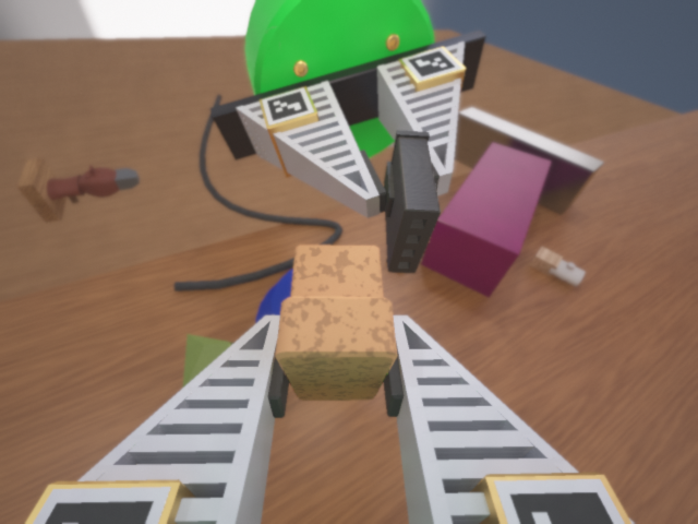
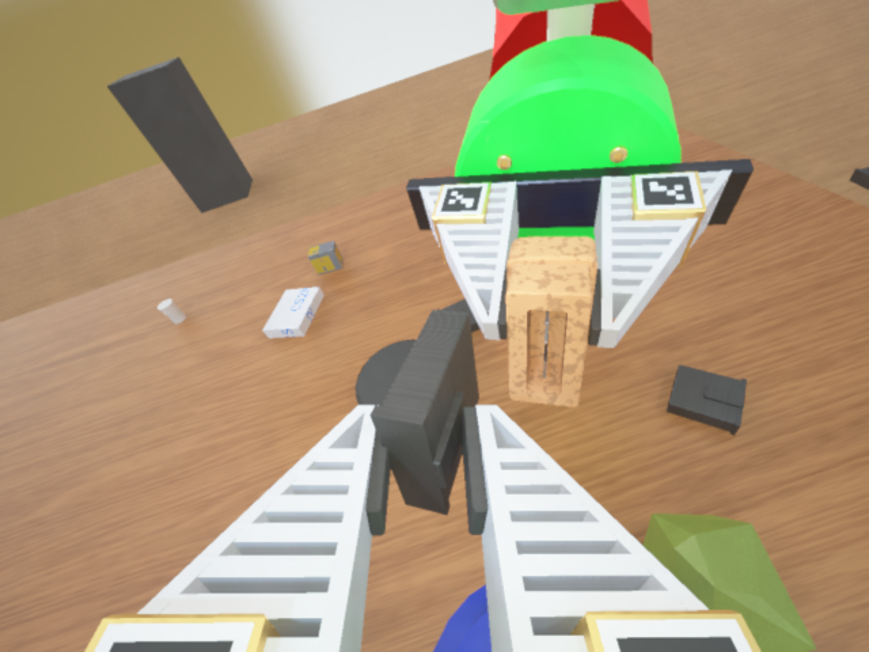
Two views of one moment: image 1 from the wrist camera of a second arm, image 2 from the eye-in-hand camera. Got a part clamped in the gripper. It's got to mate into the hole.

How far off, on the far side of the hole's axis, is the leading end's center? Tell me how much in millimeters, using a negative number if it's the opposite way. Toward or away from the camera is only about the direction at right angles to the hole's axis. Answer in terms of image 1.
-3.0

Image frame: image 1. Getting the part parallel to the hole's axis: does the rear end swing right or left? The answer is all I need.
left

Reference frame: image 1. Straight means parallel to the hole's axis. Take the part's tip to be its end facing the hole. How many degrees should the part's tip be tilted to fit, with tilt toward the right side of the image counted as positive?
3°

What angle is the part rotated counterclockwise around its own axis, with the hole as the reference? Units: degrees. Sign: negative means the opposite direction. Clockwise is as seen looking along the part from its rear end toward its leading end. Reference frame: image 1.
0

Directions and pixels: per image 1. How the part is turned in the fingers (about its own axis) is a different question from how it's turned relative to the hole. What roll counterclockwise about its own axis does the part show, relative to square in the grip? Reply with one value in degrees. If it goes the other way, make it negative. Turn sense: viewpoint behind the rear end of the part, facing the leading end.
10

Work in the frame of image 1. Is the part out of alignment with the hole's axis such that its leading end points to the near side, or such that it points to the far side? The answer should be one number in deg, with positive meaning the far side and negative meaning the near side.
0
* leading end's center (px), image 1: (410, 246)
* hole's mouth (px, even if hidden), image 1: (337, 286)
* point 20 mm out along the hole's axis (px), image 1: (337, 227)
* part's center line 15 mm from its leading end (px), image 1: (406, 205)
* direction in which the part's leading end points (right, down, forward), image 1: [-0.03, 0.83, -0.56]
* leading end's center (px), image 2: (457, 357)
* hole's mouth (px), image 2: (545, 355)
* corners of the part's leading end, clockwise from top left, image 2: (430, 308), (469, 311), (479, 398), (447, 393)
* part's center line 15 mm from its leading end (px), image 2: (437, 407)
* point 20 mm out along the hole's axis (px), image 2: (539, 422)
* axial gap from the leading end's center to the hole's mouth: 9.0 mm
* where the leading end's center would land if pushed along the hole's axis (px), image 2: (465, 332)
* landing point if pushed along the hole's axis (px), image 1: (415, 275)
